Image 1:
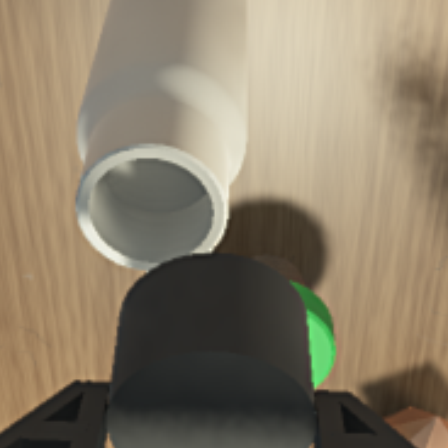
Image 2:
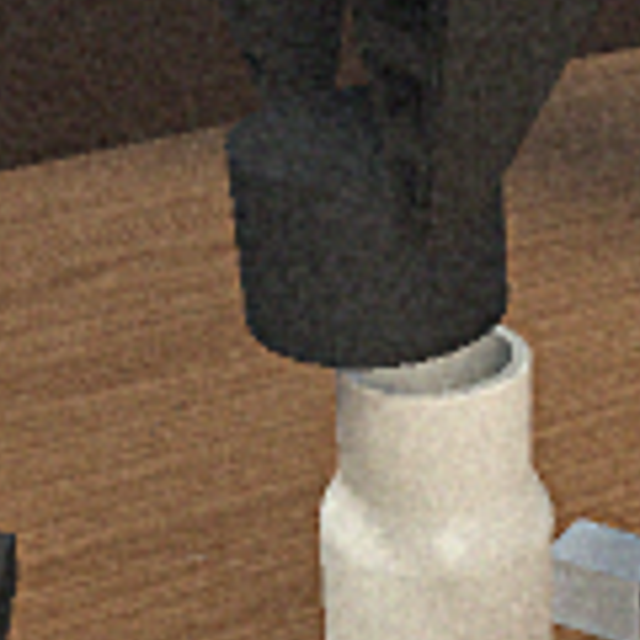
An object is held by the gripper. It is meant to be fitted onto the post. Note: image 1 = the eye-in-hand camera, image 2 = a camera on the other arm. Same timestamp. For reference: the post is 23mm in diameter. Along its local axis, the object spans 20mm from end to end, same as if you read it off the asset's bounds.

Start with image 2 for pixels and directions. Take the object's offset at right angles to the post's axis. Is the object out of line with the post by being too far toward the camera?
Yes

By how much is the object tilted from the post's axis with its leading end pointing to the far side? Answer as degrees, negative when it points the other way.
2

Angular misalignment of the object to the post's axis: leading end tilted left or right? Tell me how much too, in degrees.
right, 2°
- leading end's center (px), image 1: (213,325)
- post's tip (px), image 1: (151,212)
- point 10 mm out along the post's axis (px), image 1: (146,251)
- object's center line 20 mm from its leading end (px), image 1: (211,426)
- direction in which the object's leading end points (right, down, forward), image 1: [0.00, -0.67, 0.74]
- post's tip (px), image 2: (431,353)
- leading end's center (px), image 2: (376,307)
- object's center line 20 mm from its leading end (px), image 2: (362,131)
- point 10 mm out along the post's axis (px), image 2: (429,274)
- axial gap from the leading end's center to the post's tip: 12.5 mm
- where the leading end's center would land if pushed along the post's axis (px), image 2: (380,411)
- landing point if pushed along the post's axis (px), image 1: (215,274)
